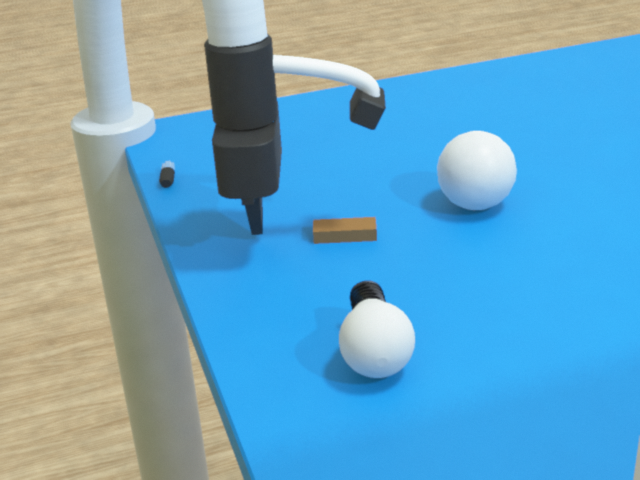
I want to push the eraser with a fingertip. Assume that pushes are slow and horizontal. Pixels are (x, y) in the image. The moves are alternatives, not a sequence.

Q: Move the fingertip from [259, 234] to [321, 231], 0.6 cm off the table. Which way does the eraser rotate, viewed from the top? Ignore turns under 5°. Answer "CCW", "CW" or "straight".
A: straight

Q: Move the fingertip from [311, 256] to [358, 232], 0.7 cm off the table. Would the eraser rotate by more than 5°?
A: Yes

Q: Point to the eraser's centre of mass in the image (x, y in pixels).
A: [344, 230]

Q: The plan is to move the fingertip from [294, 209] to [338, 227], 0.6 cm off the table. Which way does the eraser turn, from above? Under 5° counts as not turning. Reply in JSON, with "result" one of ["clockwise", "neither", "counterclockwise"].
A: {"result": "counterclockwise"}

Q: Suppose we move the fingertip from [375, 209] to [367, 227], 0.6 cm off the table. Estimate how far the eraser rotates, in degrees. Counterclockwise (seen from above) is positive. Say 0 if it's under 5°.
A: -19

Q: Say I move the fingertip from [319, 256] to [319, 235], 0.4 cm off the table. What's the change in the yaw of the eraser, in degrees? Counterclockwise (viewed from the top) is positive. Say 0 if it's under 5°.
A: -20
